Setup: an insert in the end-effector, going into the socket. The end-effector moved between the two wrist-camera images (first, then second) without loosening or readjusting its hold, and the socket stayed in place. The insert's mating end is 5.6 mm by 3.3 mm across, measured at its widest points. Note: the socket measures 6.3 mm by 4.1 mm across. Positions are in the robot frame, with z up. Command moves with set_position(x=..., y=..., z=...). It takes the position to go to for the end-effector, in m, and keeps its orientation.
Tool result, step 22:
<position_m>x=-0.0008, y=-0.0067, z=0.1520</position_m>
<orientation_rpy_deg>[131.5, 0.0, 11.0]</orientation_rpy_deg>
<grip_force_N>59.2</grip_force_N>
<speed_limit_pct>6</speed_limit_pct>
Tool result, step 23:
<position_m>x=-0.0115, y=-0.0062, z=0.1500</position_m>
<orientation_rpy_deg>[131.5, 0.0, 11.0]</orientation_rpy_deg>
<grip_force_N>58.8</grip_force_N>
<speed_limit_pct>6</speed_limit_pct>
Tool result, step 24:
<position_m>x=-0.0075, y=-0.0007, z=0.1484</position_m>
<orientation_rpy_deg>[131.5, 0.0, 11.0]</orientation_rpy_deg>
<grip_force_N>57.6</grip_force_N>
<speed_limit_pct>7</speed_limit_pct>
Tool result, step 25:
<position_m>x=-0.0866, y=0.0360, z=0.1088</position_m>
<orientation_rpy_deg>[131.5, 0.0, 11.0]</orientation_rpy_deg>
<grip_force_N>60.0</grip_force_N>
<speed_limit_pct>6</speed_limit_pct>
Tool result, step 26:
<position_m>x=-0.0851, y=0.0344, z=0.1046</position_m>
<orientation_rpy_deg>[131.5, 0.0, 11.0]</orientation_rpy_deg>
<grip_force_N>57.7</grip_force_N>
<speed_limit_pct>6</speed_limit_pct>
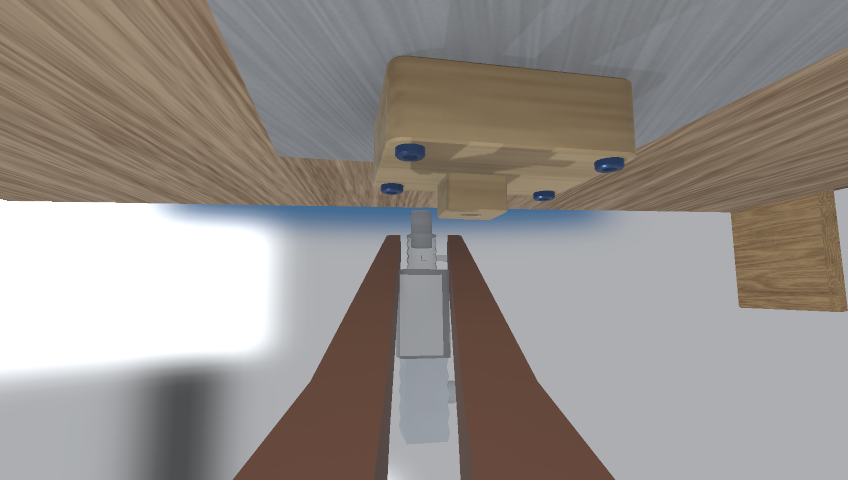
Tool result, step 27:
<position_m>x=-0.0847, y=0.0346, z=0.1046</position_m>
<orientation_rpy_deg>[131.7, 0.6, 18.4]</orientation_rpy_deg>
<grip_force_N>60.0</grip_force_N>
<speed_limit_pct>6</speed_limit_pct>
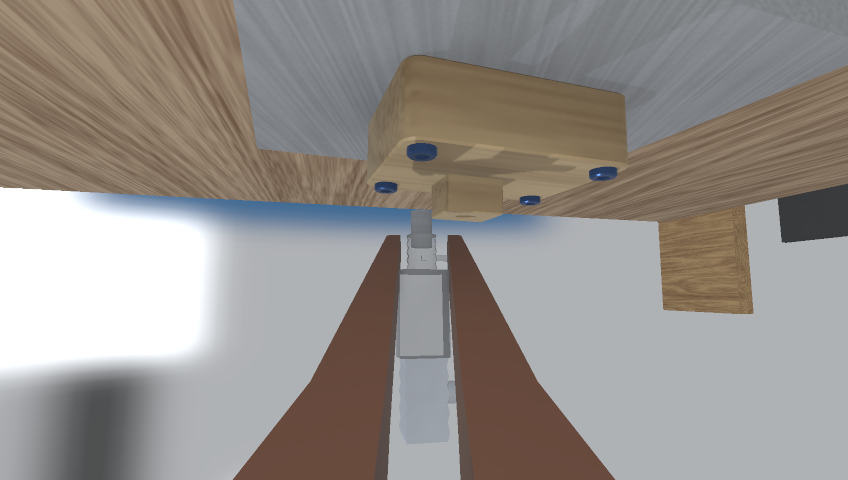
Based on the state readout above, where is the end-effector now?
x=-0.0847, y=0.0346, z=0.1046
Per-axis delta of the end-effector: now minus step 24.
x=-0.0772, y=0.0353, z=-0.0438
